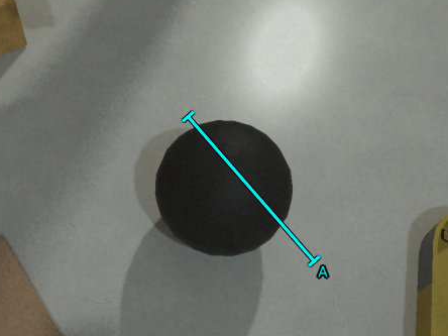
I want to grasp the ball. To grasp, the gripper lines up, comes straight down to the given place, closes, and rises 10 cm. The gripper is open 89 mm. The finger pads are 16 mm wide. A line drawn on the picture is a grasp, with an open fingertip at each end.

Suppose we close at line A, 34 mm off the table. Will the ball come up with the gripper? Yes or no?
Yes
